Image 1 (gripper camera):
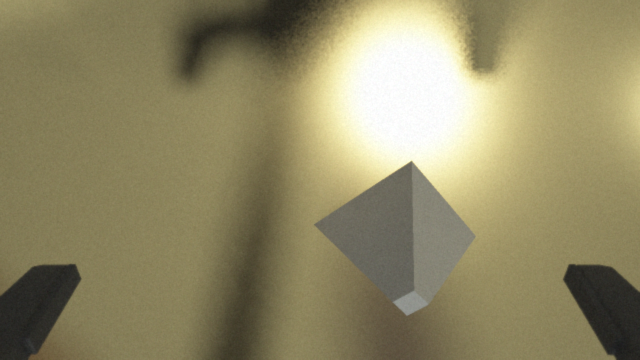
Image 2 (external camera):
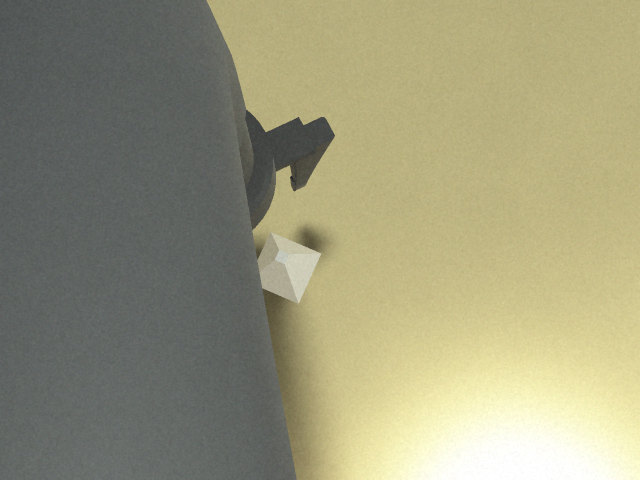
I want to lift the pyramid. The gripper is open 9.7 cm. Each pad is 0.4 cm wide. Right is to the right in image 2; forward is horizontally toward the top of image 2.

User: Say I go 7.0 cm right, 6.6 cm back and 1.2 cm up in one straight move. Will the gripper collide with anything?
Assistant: No.
